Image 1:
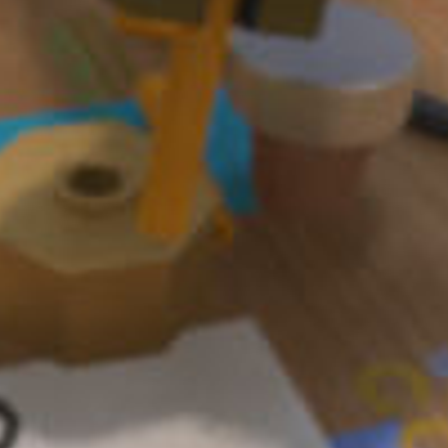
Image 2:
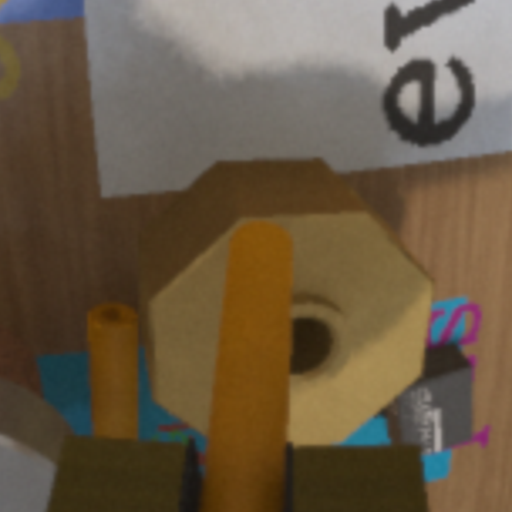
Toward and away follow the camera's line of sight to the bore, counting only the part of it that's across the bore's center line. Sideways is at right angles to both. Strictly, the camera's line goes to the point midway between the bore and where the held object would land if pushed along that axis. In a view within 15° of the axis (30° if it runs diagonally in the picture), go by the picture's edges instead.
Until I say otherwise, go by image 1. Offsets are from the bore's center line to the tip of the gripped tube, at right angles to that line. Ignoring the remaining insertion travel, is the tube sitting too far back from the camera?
No.

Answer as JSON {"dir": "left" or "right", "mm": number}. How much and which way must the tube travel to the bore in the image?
{"dir": "left", "mm": 14}

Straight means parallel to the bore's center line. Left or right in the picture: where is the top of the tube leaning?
Right

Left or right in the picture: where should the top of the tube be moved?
Left

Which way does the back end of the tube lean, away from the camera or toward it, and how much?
Away from the camera, 19 degrees.

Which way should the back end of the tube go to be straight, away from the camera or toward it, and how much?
Toward the camera, 19 degrees.

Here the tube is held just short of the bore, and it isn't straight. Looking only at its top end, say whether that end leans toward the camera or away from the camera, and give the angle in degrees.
Away from the camera, 19°
